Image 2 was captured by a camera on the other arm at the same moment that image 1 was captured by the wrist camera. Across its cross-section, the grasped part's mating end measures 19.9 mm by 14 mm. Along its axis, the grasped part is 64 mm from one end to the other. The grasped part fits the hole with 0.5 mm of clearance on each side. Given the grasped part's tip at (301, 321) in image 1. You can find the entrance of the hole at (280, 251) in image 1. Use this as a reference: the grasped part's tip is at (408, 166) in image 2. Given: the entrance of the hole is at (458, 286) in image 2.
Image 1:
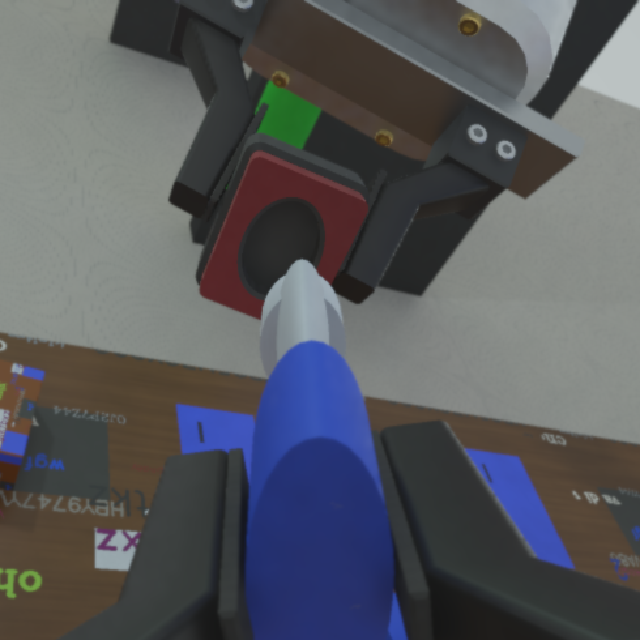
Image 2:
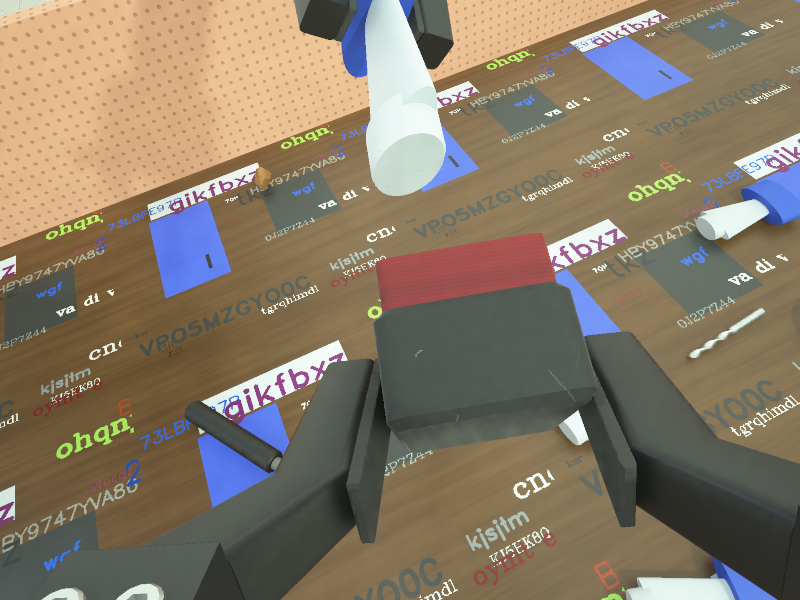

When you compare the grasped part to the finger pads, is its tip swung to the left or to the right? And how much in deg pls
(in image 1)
Right, 2 degrees

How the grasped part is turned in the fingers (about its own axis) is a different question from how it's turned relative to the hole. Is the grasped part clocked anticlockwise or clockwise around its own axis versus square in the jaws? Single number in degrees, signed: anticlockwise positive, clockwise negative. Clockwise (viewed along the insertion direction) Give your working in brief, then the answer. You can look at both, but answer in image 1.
Across its tip, its midline runs from (263, 323) to (339, 320)
Square in the fingers, that would run from (263, 327) to (338, 316)
So it's rolled about 7° clockwise
Answer: -7

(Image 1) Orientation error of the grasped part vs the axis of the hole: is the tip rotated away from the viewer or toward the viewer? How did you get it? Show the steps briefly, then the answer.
If it were straight, the grasped part would be seen about 22° from end-on
It's seen about 25° from end-on
Its rear end leans 25 - 22 = 3° away from the viewer, so its tip points toward the viewer
Answer: Toward

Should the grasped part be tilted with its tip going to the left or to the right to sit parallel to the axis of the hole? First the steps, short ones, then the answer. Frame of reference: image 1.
Tip at (301, 321)
50 mm back along its center line: (312, 506)
If it were straight, that would be at (323, 484)
The difference has a component of 12.6 px to the left
At about 8.81 px/mm, that's 12.6 / 8.81 = 1.4 mm
Its rear end leans asin(1.4 / 50) = 2° that way, so its tip points to the right
Answer: Left

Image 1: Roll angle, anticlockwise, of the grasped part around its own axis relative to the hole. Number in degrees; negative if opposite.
25

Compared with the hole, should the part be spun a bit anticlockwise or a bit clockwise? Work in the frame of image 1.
clockwise

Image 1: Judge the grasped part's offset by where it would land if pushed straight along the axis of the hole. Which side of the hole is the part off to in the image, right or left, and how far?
Right, 2.3 mm

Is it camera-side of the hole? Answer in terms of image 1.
No.
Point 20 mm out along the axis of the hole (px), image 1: (283, 281)
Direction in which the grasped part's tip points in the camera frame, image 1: [0.09, -0.51, 0.85]
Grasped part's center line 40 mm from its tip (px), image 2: (381, 27)
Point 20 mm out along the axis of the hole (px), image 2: (438, 188)
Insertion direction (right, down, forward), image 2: [0.15, 0.92, -0.36]
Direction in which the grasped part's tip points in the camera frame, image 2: [0.15, 0.89, -0.42]
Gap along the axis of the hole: 27.9 mm
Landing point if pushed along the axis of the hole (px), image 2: (432, 297)
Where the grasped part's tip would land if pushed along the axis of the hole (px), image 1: (294, 272)

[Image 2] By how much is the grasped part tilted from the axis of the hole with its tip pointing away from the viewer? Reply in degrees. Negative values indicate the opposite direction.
-4

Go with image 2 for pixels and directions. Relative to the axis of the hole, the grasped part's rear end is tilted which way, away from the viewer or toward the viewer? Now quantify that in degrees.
Away, 4 degrees
